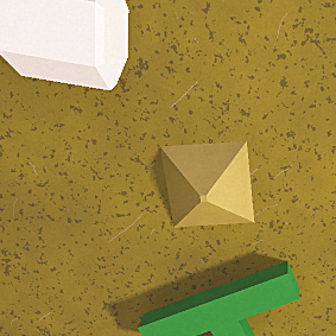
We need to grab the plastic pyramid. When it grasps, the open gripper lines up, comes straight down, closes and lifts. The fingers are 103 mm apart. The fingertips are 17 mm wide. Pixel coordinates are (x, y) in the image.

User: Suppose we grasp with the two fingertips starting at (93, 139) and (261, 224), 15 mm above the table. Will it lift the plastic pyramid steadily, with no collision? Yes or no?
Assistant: No
